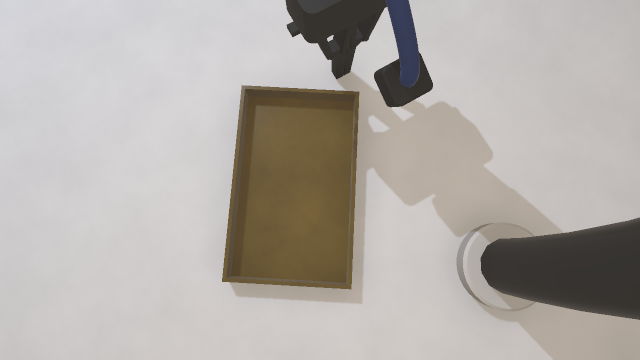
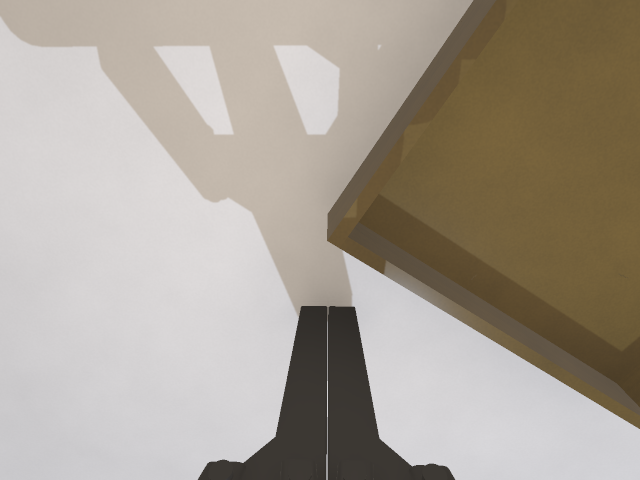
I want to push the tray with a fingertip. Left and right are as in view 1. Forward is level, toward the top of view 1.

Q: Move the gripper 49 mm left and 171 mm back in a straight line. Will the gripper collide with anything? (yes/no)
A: yes
